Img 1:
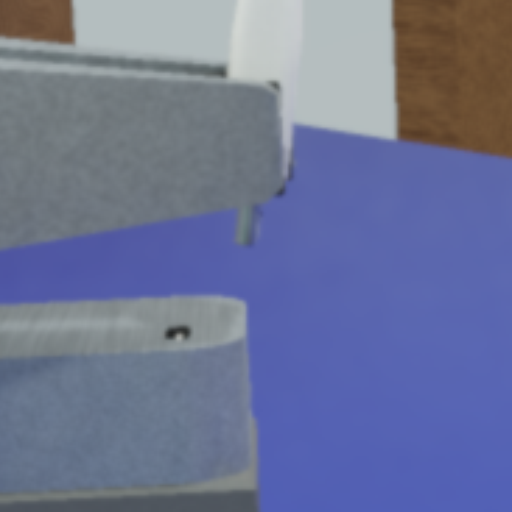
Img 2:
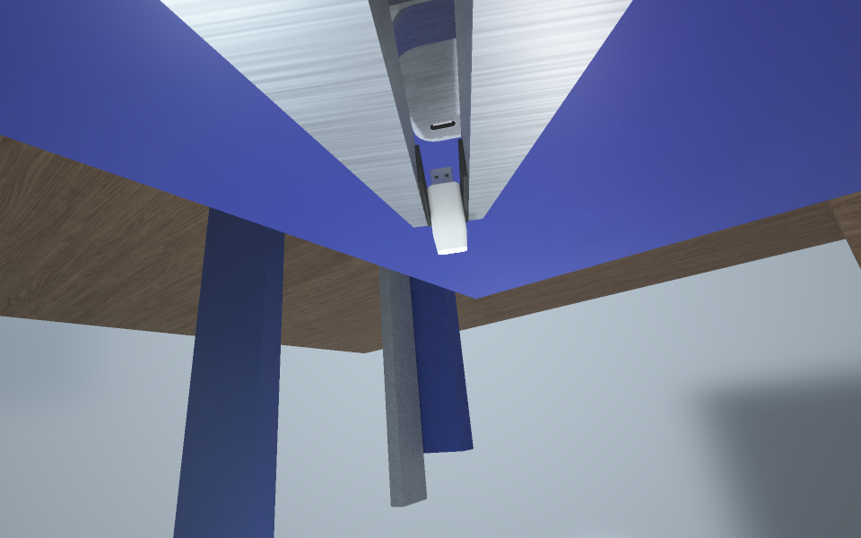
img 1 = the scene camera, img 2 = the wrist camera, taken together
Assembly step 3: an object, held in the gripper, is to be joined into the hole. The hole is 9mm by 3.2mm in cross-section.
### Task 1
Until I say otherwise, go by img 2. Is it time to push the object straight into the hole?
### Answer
Not yet. Swing the object's rear end 8.3° toward the camera, pivoting on its leading end. Roll it 4.7° counterclockwise, as seen from its rear end. Move the object 2.6 mm right and 9.0 mm toward the camera. Then guide it straight in.
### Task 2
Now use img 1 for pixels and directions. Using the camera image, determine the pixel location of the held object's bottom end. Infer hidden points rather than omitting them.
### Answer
[246, 241]
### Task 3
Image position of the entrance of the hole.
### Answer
[178, 333]
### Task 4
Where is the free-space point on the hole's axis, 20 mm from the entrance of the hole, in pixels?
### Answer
[169, 170]
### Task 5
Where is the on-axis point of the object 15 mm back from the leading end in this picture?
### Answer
[259, 116]
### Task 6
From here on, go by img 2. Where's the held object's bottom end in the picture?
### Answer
[440, 169]
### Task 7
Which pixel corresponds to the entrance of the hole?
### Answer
[442, 125]
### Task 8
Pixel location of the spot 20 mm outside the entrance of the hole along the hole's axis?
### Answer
[448, 174]
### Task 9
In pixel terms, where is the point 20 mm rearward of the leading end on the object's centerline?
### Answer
[448, 222]
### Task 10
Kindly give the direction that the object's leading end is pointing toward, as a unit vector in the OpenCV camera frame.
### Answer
[-0.13, -0.97, 0.21]
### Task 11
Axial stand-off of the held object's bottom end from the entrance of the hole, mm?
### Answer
11.4 mm
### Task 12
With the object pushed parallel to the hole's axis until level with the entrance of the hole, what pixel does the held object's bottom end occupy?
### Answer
[437, 142]
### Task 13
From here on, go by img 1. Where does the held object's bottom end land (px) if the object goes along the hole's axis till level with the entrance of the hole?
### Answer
[251, 335]
